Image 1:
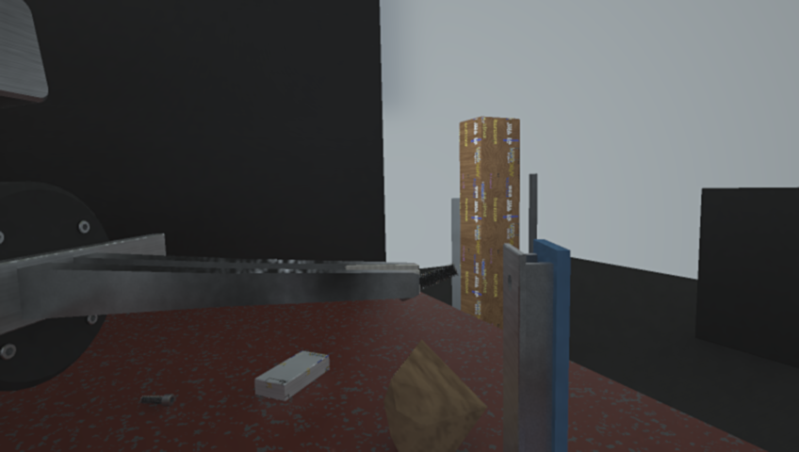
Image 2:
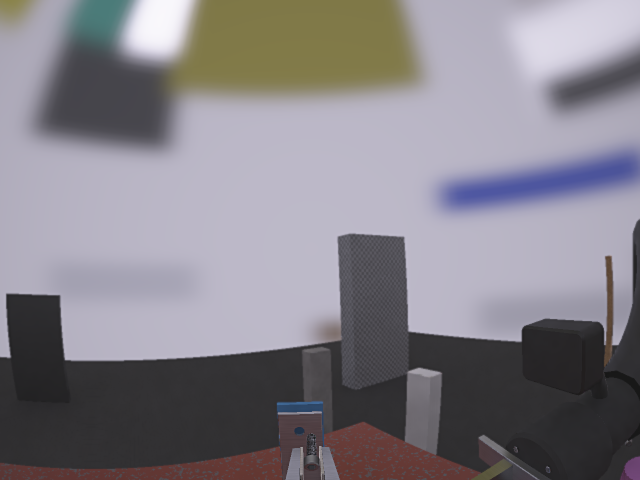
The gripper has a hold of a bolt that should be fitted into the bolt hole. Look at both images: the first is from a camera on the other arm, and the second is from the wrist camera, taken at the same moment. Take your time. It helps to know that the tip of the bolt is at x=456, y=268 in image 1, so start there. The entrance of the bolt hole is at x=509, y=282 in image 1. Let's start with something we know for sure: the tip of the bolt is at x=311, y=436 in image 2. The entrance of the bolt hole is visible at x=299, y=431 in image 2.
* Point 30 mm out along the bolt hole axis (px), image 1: x=422, y=283
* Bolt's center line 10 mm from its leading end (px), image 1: x=427, y=279
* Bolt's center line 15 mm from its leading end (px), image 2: x=311, y=457
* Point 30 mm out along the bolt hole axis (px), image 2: x=298, y=456
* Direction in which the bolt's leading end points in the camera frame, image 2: [0.00, -0.26, 0.96]
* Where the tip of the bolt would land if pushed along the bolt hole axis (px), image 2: x=310, y=421
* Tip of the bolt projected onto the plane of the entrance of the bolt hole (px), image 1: x=514, y=267

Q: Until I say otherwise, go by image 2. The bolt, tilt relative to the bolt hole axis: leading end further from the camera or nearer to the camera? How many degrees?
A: 21° nearer

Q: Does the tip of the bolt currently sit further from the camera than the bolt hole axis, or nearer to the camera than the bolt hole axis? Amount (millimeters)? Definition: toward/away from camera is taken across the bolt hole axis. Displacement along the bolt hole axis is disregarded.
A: 6.6 mm nearer

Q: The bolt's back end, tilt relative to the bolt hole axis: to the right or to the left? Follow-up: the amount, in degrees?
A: 1° left

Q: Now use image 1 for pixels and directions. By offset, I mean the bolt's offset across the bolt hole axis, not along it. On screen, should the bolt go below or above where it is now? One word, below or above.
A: below

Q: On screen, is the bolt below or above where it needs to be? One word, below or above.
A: above

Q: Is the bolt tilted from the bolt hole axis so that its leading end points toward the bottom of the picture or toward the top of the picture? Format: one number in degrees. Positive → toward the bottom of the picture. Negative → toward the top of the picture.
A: -20

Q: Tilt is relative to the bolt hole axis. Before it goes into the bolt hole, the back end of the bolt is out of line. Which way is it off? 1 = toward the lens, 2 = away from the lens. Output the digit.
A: 2

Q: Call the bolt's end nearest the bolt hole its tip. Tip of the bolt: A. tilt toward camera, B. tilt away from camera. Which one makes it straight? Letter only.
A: B
